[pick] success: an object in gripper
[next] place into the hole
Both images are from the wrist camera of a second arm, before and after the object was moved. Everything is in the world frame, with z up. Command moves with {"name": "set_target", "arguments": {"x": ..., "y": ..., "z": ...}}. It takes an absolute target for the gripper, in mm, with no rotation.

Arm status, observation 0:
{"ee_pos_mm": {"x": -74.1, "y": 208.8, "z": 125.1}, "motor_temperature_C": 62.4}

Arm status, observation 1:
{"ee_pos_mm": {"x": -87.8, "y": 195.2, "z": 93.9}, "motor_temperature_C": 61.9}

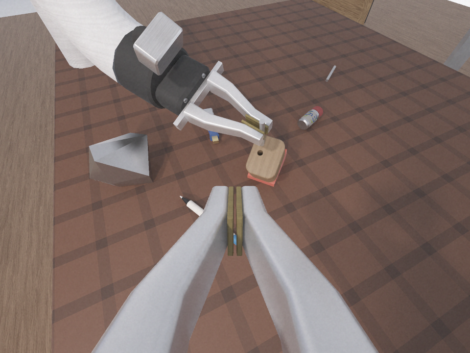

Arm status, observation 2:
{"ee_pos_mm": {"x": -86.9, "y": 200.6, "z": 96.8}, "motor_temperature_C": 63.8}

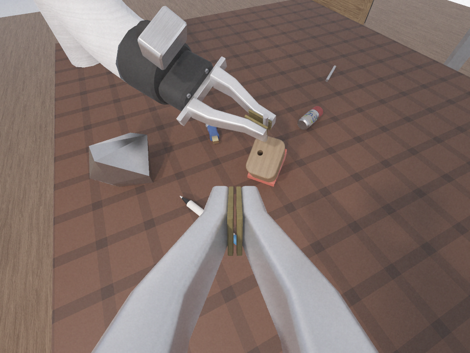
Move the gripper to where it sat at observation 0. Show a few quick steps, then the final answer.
Now at {"x": -86.9, "y": 200.6, "z": 96.8}
Move by {"x": 12.8, "y": 8.2, "z": 28.3}
x: -86.9 + 12.8 = -74.1
y: 200.6 + 8.2 = 208.8
z: 96.8 + 28.3 = 125.1
=> {"name": "set_target", "arguments": {"x": -74.1, "y": 208.8, "z": 125.1}}

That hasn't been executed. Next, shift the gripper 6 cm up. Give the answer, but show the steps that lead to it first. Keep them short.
Now at {"x": -86.9, "y": 200.6, "z": 96.8}
Move by {"x": 0.0, "y": 0.0, "z": 60.0}
x: -86.9 + 0.0 = -86.9
y: 200.6 + 0.0 = 200.6
z: 96.8 + 60.0 = 156.8
=> {"name": "set_target", "arguments": {"x": -86.9, "y": 200.6, "z": 156.8}}
